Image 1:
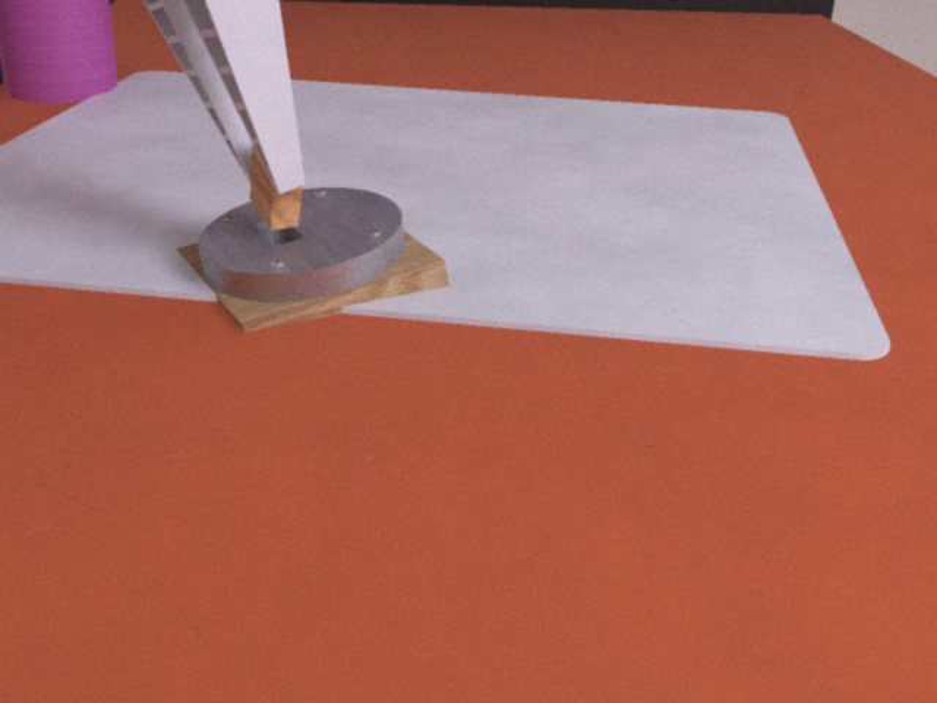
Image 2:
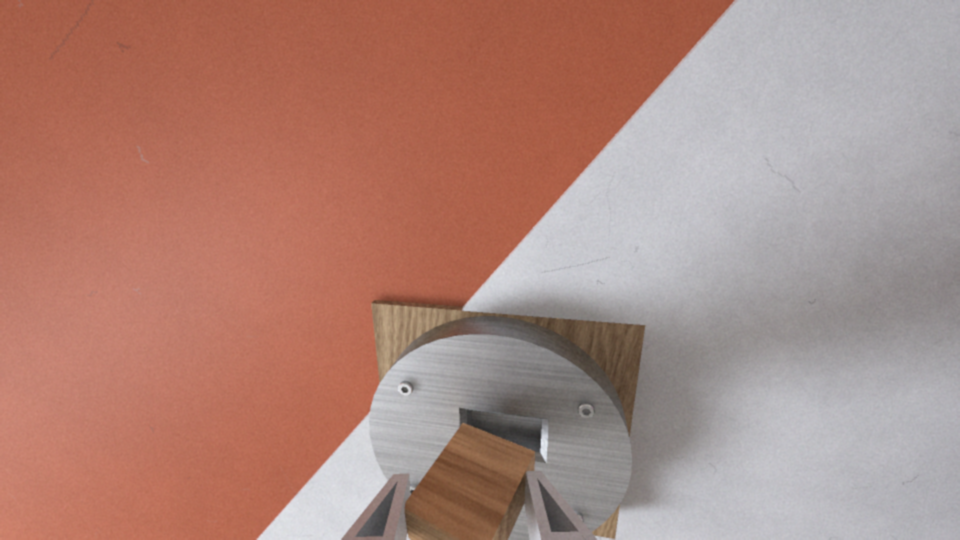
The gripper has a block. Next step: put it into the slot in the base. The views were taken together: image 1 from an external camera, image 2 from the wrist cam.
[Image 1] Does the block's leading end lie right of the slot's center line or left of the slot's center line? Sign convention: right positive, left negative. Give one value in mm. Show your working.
Leading end at (273, 212), slot at (281, 229)
Gap along the axis ≈ 8.2 mm
Pushed straight in, it lands at (277, 230)
Its miss has a component of 4.0 px left
Scale that way ≈ 2.42 px/mm
Offset = 4.0 / 2.42 = 1.7 mm
Answer: -1.7

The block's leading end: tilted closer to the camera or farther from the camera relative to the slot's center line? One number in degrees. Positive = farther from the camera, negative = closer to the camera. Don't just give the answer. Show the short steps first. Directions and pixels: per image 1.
Leading end at (273, 212)
10 mm back along its center line: (275, 192)
If it were straight, that would be at (269, 190)
The difference has a component of 2.2 px closer to the camera
At about 0.9 px/mm, that's 2.2 / 0.9 = 2.4 mm
Its rear end leans asin(2.4 / 10) = 14° that way, so its leading end points farther from the camera
Answer: 14

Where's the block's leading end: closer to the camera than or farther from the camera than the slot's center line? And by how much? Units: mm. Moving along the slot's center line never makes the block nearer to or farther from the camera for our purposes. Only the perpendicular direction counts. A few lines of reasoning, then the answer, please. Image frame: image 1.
Image 1: leading end at (273, 212), slot at (281, 229)
Image 2: leading end at (498, 450), slot at (502, 435)
Let g be the gap along the axis, d the offset away from image 1's camera, and s the offset to the right in image 1
s ≈ -1.6 mm
In image 1 it looks 7.3 mm out along the axis: 0.92 g + 0.39 d = 7.3
In image 2 it looks -0.3 mm across the axis (right is positive): 0.99 d - 0.15 s = -0.3
Solving: g = 8.2 mm, d = -0.5 mm
Answer: closer, 0.5 mm

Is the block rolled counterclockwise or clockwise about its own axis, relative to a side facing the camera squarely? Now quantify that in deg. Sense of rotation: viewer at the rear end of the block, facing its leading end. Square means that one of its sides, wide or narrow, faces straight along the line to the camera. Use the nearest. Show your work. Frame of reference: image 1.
Across its leading end, its midline runs from (261, 215) to (286, 210)
Square to the camera, that would run from (260, 211) to (287, 214)
So it's rolled about 25° counterclockwise
Answer: counterclockwise, 25 deg

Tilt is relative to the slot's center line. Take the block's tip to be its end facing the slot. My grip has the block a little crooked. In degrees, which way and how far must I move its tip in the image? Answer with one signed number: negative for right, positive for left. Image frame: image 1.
-12°

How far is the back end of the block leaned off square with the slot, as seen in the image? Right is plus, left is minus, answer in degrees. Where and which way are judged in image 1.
12°
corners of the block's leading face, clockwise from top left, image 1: (251, 199), (276, 195), (296, 226), (271, 230)
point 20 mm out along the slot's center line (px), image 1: (272, 185)
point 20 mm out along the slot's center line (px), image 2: (491, 487)
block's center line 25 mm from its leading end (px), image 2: (453, 527)
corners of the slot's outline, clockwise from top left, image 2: (465, 413), (541, 423), (540, 457), (466, 446)
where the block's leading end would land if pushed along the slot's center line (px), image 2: (502, 430)

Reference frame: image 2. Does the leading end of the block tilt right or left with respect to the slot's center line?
right

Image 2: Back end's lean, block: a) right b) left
b

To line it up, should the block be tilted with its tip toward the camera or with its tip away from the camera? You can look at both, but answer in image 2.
Tilt it 11° with its tip away from the camera.

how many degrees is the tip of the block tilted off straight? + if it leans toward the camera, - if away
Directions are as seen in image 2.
+11°
